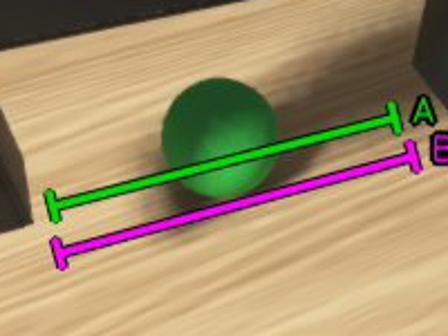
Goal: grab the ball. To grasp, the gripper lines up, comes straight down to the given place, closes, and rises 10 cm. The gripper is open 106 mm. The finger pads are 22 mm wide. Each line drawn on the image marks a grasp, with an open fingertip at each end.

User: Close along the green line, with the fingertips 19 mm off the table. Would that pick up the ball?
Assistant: Yes.
